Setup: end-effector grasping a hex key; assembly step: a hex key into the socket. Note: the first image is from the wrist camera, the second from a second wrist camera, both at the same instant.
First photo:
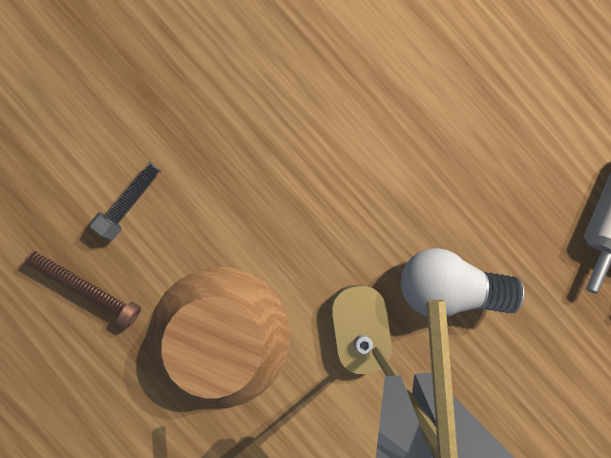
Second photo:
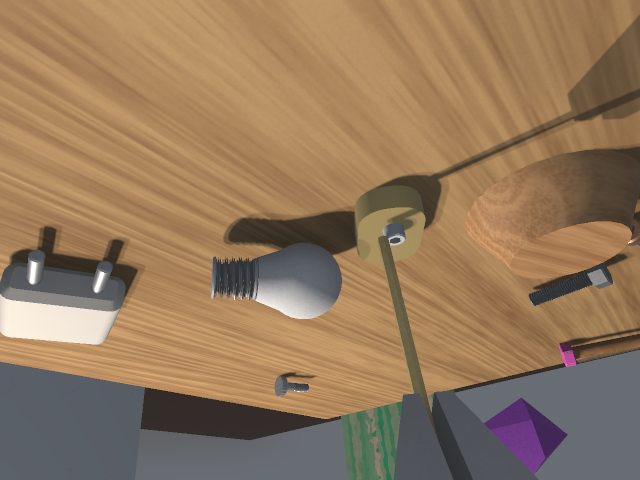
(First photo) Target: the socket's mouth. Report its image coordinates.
(364, 345)

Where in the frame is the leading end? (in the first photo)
(376, 351)

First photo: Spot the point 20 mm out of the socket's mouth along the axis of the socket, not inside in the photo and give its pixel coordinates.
(375, 359)

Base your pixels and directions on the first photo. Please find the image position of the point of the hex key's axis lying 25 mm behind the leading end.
(389, 370)

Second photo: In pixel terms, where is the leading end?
(382, 238)

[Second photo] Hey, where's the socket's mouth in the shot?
(395, 240)

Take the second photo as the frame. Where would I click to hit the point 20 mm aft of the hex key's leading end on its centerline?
(397, 300)

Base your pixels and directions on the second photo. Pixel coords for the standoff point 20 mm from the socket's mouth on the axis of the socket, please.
(407, 302)

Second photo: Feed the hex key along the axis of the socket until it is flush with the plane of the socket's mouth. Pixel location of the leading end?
(382, 237)

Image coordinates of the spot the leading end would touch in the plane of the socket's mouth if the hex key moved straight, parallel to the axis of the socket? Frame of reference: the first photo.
(376, 351)

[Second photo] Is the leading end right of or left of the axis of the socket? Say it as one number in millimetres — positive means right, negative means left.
-3.6

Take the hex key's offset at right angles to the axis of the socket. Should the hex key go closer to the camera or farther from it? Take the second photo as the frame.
Farther

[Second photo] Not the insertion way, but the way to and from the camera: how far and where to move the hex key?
3.1 mm farther from the camera

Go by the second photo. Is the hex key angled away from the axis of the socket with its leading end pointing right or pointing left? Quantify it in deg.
left, 2.9°

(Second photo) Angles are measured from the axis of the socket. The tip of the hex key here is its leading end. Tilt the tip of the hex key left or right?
Right

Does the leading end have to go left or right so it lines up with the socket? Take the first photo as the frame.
left

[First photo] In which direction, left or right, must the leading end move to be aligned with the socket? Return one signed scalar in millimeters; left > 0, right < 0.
4.3

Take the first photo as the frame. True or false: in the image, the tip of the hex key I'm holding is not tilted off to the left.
True

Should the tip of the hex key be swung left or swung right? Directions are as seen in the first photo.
It should be swung left.
